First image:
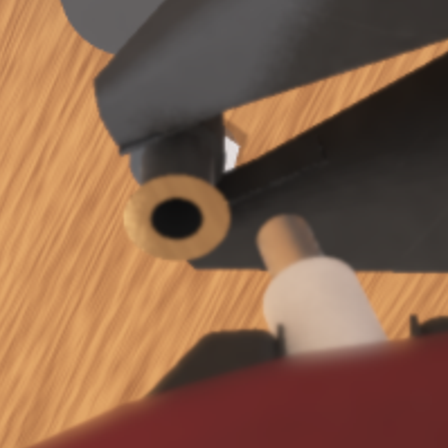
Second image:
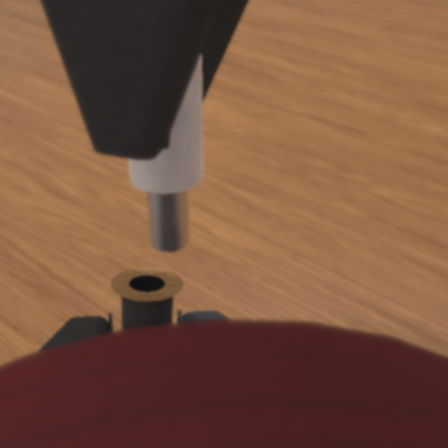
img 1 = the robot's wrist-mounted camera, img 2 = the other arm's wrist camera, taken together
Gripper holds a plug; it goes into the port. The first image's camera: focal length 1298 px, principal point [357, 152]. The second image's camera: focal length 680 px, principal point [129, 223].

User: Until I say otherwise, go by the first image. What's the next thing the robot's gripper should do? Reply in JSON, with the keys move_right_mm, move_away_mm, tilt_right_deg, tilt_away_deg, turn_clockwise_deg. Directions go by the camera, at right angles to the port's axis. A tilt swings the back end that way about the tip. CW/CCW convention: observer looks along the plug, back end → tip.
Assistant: {"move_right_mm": -11.1, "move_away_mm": 6.6, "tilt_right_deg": -11, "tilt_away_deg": 0, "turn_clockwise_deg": 0}
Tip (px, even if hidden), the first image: [282, 232]
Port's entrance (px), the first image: [176, 218]
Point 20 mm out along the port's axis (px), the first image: [175, 334]
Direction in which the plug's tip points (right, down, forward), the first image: [-0.30, -0.52, 0.80]
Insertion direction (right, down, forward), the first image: [-0.11, -0.53, 0.84]
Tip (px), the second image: [169, 244]
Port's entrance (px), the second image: [147, 283]
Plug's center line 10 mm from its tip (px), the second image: [166, 181]
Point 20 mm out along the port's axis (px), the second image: [146, 165]
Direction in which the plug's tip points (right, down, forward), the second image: [0.07, 0.83, 0.55]
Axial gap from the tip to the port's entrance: 13 mm
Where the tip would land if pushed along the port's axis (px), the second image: [168, 323]
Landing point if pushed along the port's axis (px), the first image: [275, 165]
